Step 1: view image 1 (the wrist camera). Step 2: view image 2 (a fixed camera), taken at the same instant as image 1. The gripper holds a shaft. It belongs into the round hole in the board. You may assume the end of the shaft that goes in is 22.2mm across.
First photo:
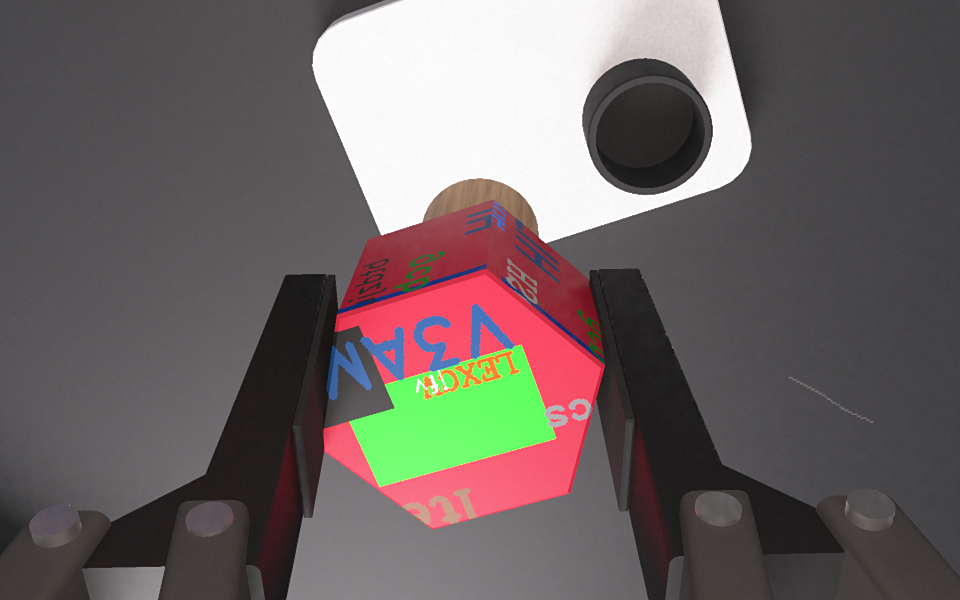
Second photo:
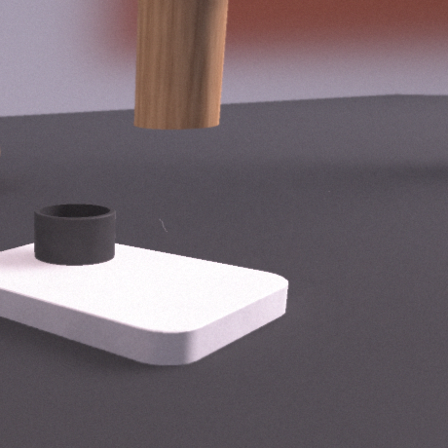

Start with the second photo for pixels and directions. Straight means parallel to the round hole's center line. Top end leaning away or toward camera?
toward

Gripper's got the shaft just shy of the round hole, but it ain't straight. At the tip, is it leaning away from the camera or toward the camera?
Away

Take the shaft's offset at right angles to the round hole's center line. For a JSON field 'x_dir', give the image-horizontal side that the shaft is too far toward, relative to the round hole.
right

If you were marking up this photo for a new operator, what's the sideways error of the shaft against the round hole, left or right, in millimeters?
Right, 29 mm

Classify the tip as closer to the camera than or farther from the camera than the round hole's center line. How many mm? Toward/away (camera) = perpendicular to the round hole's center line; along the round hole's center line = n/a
closer, 23 mm

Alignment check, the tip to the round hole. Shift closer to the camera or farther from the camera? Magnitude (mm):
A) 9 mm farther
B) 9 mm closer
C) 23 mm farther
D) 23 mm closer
C
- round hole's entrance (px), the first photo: [650, 136]
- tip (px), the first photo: [479, 234]
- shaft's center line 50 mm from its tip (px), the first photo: [464, 357]
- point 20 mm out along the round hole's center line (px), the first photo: [664, 166]
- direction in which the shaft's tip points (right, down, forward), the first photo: [0.04, -0.41, 0.91]
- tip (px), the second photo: [175, 124]
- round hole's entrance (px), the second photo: [74, 210]
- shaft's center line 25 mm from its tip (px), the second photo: [180, 25]
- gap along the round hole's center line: 28 mm
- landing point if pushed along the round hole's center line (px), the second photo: [170, 226]
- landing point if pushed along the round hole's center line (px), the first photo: [481, 185]

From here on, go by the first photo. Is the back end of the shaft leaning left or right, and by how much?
Left, 2°

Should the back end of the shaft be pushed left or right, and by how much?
Right, 2°

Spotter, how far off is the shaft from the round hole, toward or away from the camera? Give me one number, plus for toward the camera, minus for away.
-2 mm

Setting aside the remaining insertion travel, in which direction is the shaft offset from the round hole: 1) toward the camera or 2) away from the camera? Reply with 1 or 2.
2
